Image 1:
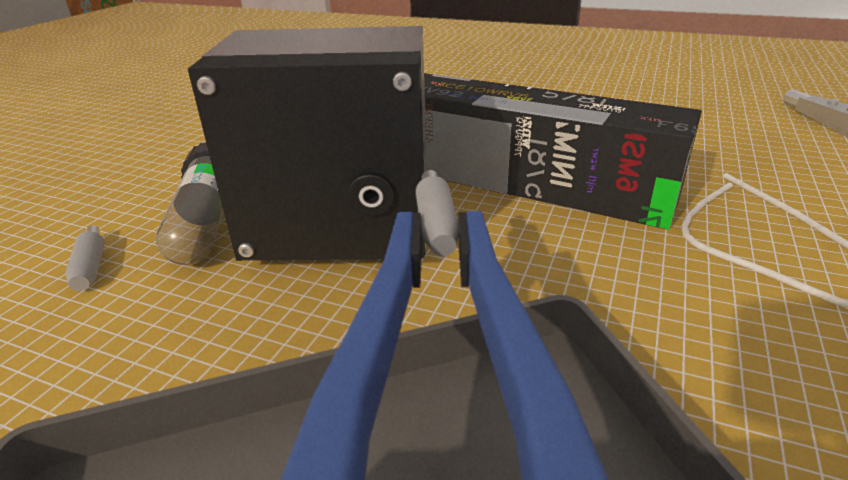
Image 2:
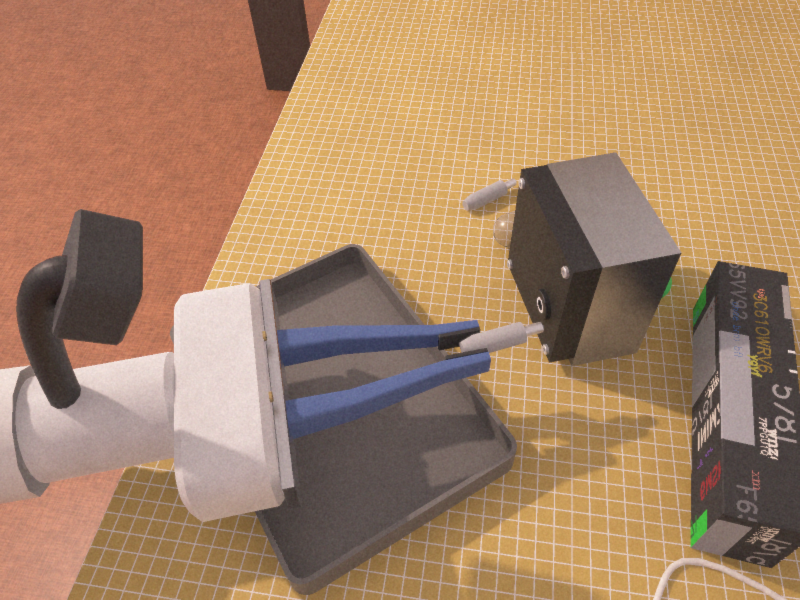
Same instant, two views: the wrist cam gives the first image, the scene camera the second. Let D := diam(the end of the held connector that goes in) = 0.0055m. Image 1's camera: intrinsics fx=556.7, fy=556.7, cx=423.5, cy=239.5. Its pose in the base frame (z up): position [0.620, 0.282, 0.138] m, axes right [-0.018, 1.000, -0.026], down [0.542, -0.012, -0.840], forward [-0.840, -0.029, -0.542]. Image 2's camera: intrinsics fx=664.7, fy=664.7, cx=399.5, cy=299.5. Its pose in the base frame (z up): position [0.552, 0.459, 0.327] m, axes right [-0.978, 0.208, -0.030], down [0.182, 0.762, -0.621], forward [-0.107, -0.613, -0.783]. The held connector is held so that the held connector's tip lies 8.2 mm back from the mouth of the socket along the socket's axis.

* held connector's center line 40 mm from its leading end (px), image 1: [442, 239]
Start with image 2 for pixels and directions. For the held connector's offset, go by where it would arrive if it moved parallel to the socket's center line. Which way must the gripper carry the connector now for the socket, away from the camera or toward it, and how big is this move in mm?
Away from the camera, 22 mm.
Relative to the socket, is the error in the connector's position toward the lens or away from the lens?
Toward the lens
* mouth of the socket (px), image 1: [370, 196]
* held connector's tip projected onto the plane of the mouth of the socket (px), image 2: [557, 323]
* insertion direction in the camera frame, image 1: [0.02, -0.54, 0.84]
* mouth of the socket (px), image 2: [540, 304]
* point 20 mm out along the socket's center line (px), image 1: [365, 224]
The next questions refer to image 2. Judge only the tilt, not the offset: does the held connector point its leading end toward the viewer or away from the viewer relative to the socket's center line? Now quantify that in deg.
away, 3 degrees
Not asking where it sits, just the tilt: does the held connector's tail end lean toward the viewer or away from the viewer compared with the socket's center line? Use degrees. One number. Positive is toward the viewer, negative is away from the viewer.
3
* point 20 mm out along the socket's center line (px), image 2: [504, 311]
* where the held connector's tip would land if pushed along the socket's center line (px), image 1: [430, 166]
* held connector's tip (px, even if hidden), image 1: [429, 176]
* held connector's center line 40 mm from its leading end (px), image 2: [468, 347]
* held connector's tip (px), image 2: [542, 326]
